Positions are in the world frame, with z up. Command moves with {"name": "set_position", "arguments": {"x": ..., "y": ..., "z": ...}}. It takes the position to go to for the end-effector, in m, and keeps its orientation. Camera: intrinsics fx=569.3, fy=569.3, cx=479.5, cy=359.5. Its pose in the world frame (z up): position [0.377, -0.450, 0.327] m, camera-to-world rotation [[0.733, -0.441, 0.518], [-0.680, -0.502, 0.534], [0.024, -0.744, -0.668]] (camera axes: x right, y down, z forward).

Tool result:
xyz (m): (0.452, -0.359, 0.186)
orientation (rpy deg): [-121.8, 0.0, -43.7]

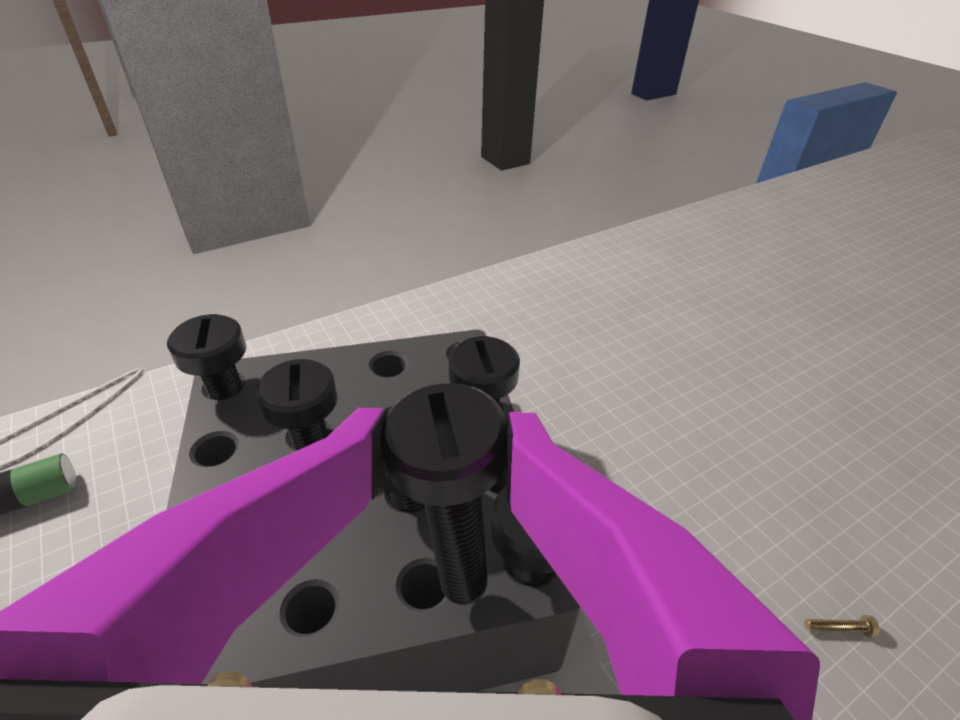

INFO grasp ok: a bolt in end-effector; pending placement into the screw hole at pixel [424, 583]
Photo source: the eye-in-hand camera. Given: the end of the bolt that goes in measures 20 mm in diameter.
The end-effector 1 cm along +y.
{"name": "set_position", "arguments": {"x": 0.452, "y": -0.349, "z": 0.186}}
